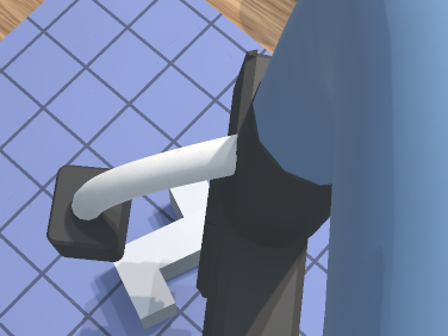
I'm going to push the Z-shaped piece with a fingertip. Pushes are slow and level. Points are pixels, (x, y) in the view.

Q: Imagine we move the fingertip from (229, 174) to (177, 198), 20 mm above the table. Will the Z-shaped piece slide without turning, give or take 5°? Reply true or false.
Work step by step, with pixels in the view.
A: In the view, it goes mostly left.
The center of mass is at (172, 250).
The push's line passes above the center of mass.
Pushing left, above the center of mass, turns it counterclockwise.
Answer: false
